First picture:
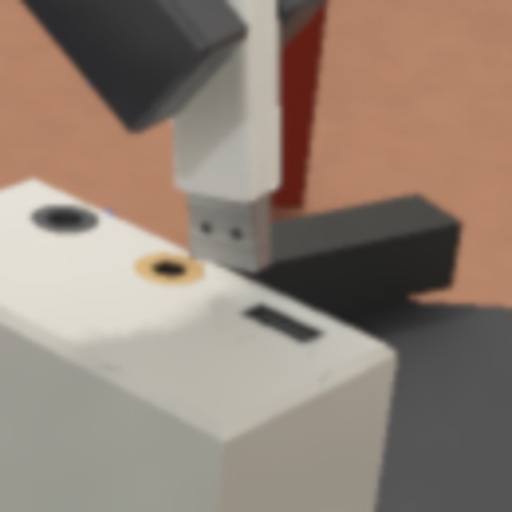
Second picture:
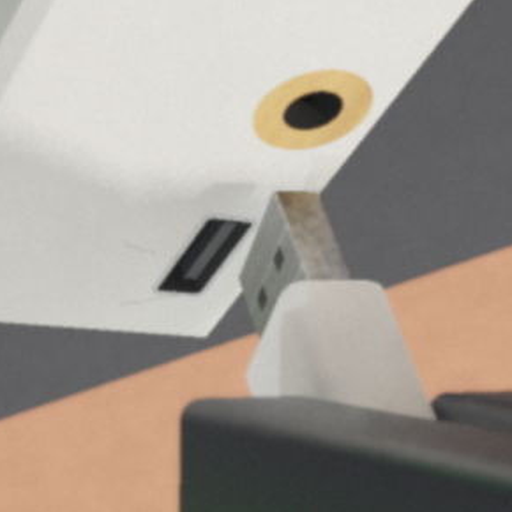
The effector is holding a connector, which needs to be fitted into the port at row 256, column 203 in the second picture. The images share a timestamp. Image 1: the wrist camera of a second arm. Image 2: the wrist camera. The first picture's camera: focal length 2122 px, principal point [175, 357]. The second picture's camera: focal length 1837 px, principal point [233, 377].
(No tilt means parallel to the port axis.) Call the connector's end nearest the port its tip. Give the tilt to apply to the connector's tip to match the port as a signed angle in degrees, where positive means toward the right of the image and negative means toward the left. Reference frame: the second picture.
+3°
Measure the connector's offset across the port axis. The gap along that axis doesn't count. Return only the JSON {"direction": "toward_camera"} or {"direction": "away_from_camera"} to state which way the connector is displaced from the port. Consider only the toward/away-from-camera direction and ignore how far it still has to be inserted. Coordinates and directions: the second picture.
{"direction": "toward_camera"}
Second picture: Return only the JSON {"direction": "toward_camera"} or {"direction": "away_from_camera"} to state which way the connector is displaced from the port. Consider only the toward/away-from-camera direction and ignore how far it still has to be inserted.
{"direction": "toward_camera"}
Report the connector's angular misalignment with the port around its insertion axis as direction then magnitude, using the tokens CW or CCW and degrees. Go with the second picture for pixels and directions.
CCW 9
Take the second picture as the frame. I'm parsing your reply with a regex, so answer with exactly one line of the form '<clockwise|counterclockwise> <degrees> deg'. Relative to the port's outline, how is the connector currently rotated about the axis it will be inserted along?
counterclockwise 9 deg
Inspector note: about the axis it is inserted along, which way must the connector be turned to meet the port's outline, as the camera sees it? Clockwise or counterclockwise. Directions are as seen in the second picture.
clockwise
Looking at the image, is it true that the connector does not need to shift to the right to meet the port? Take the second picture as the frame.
Yes
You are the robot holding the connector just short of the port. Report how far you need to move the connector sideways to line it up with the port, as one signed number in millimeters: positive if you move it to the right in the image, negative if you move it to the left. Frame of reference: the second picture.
-7 mm
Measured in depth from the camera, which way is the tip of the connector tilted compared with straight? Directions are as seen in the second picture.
Away from the camera
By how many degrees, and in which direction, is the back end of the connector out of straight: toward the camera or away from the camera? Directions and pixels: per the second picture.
7°, toward the camera
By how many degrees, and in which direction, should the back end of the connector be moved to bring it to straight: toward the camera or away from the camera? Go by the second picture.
7°, away from the camera
